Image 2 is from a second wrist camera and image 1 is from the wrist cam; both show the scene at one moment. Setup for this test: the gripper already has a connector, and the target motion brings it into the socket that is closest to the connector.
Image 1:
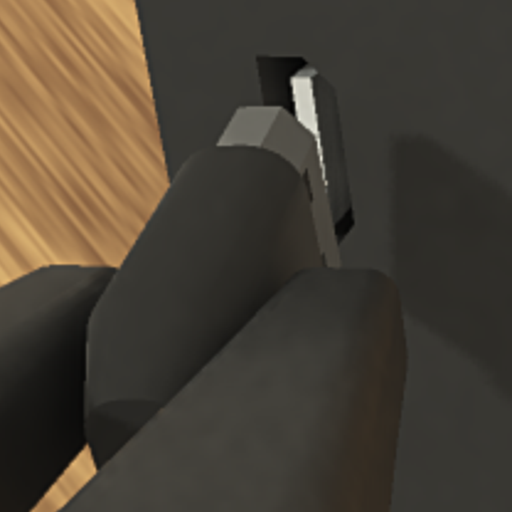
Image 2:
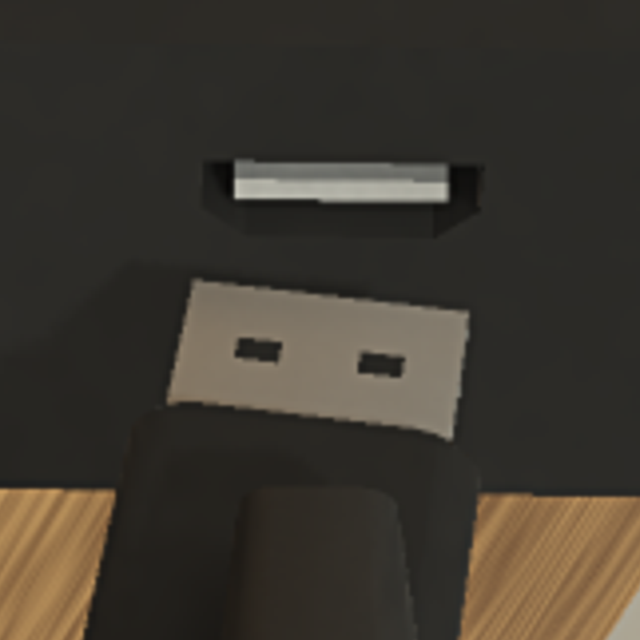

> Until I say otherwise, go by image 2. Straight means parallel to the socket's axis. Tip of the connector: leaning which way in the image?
Right
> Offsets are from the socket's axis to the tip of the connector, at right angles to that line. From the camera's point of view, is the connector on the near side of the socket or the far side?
The far side.
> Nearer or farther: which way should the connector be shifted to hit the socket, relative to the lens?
Nearer
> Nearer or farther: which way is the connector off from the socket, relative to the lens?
Farther
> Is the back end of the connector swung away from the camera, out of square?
Yes
